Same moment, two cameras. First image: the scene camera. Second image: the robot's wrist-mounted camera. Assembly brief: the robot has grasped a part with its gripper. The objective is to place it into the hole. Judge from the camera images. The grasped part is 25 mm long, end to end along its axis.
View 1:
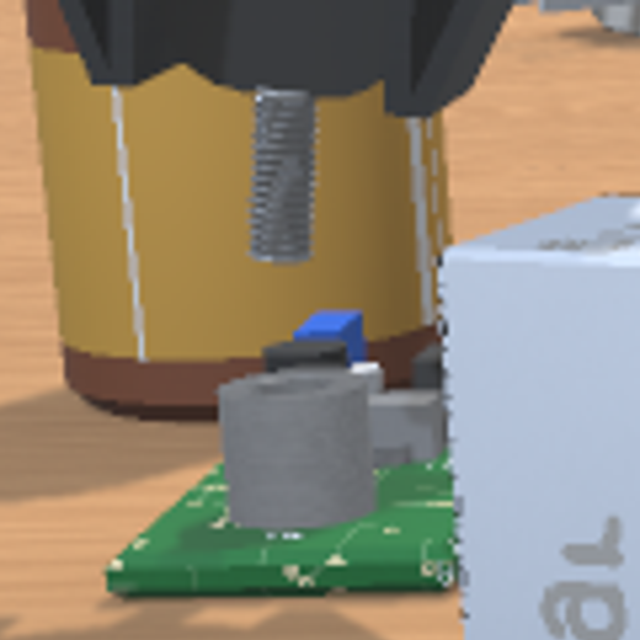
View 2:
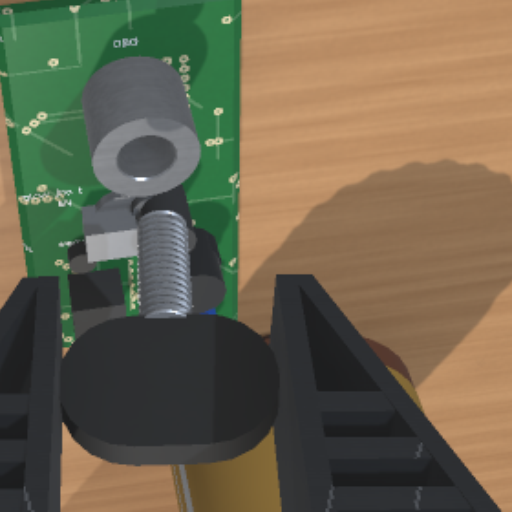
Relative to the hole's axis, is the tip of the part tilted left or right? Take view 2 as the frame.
right
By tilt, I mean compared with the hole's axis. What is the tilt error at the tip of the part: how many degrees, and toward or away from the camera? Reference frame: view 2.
2° away from the camera
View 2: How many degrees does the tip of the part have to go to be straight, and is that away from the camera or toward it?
2°, toward the camera
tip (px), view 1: (280, 256)
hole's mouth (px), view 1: (291, 385)
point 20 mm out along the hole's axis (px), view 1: (267, 111)
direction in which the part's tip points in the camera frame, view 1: [-0.06, 0.90, 0.43]
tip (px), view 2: (161, 226)
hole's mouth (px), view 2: (146, 158)
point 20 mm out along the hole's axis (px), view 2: (181, 313)
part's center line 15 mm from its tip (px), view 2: (167, 353)
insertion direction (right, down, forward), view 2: [-0.14, -0.60, 0.79]
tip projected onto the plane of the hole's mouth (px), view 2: (146, 156)
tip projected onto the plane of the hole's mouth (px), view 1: (291, 385)
